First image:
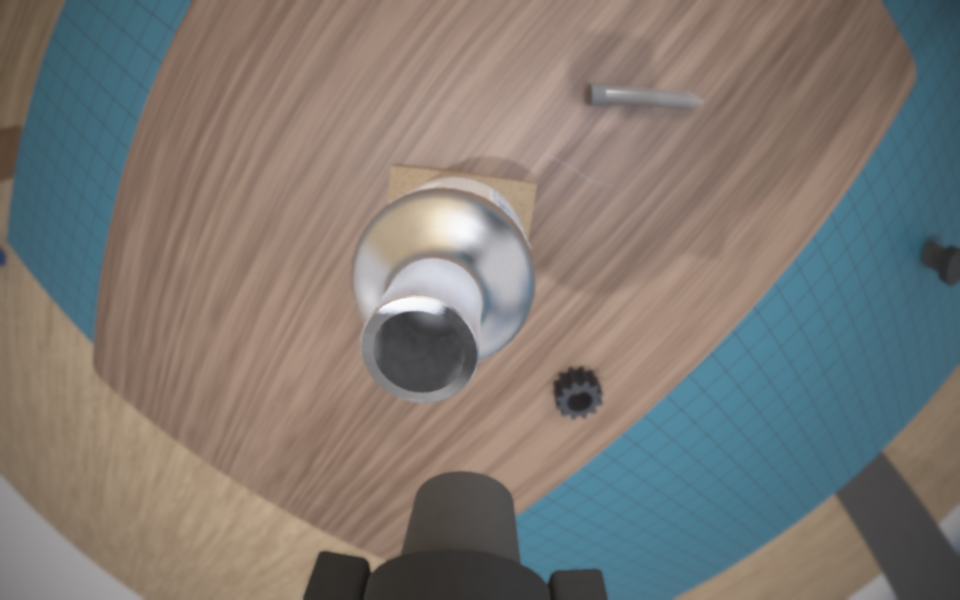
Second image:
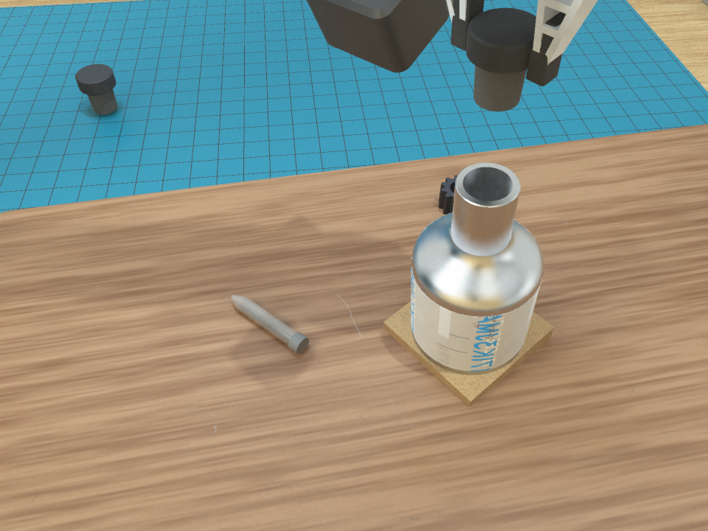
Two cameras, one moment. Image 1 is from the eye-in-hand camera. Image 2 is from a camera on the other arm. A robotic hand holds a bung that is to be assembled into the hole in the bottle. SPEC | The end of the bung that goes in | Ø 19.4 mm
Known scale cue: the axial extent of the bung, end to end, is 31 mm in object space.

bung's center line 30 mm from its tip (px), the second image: (506, 27)
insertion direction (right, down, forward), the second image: [0.06, 0.63, 0.78]
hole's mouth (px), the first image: (418, 353)
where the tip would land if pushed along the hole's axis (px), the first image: (469, 419)
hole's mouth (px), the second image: (487, 183)
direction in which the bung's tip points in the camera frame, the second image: [0.06, 0.63, 0.77]
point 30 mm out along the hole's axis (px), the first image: (390, 440)
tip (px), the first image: (464, 505)
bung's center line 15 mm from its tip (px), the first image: (459, 572)
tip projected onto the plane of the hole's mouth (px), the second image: (489, 150)

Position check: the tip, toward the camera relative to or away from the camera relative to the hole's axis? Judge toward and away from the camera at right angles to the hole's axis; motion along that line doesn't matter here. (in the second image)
away

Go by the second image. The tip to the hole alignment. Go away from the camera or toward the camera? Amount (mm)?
toward, 20.6 mm
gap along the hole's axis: 27.4 mm
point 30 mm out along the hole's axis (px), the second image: (496, 124)
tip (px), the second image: (496, 97)
